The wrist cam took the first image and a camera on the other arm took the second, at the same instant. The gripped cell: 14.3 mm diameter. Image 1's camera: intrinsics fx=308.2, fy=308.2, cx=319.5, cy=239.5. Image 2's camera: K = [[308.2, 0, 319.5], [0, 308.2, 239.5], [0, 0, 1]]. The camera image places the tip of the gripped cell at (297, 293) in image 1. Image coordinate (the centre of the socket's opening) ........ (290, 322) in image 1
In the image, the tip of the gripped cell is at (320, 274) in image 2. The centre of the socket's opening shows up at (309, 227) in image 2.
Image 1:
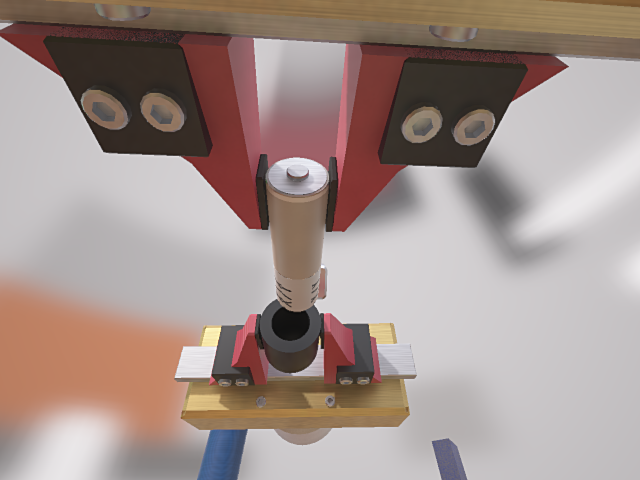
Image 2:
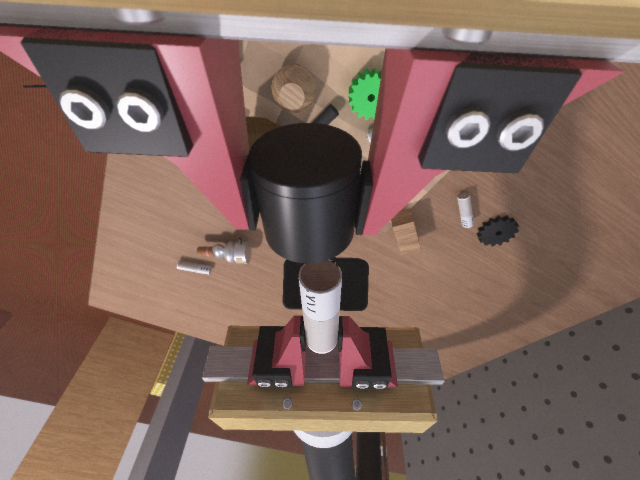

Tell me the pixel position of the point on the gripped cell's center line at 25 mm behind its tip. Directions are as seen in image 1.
(297, 247)

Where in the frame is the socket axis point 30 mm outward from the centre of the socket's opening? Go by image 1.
(289, 280)

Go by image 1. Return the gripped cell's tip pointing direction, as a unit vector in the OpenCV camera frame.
[-0.06, 0.65, 0.76]

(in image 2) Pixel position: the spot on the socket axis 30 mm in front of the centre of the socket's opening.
(313, 287)

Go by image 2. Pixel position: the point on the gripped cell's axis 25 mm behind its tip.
(321, 311)

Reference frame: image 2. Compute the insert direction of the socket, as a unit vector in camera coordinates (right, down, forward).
[-0.01, -0.66, -0.75]

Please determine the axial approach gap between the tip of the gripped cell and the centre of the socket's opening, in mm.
22.2 mm

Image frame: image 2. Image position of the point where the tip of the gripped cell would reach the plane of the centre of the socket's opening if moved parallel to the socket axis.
(319, 227)

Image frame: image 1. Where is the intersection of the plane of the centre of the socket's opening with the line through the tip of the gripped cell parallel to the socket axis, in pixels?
(297, 322)

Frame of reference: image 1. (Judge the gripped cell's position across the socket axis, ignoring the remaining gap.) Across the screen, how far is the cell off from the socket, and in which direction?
2.6 mm to the right

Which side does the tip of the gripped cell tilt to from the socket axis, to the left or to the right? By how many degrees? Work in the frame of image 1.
0°

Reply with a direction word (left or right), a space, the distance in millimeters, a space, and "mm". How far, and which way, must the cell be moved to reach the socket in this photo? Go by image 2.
left 2.6 mm

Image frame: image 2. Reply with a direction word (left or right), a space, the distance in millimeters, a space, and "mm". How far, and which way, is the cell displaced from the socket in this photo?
right 2.6 mm
